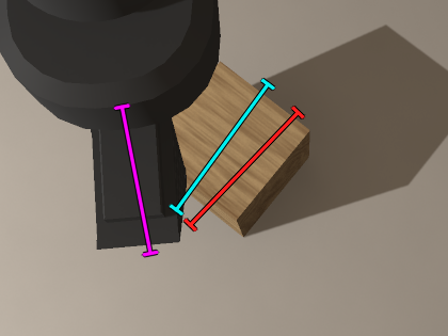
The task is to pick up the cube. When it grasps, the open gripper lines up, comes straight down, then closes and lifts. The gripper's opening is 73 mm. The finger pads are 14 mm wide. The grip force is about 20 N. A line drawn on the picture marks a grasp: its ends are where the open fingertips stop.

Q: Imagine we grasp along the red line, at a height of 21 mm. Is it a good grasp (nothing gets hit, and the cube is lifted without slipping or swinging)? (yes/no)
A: yes
